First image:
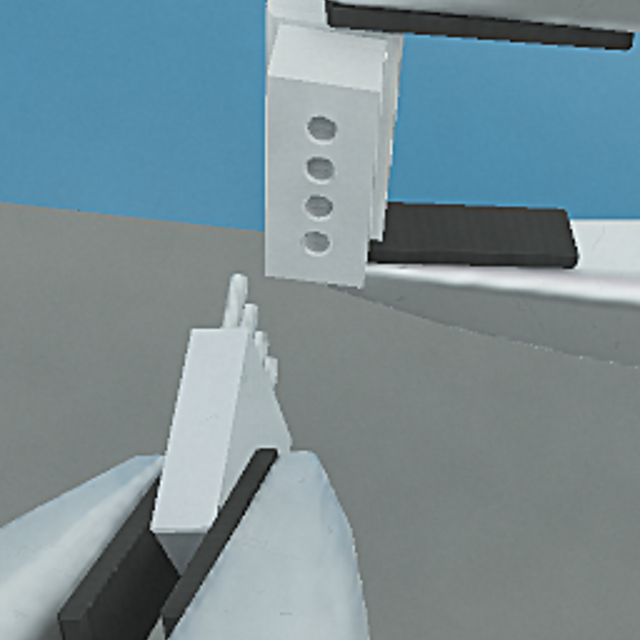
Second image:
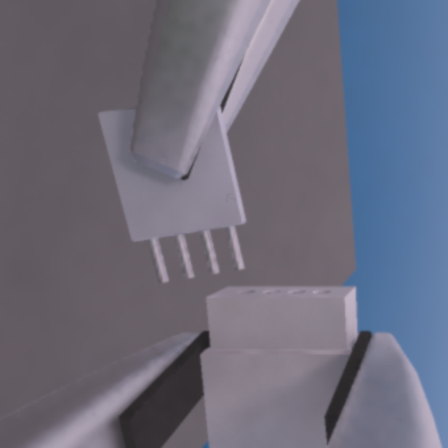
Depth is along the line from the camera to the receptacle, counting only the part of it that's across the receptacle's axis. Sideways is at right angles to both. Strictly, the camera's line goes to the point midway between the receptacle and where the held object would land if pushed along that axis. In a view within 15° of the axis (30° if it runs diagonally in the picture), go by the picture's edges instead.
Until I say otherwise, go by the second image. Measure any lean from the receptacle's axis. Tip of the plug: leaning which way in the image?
Right
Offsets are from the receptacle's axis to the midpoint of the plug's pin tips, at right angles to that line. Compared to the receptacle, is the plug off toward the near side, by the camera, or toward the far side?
Toward the far side, 12.6 mm.
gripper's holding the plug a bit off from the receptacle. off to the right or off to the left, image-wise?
to the left
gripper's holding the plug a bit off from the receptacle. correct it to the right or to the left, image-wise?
to the right
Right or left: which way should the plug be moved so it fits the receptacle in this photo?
right
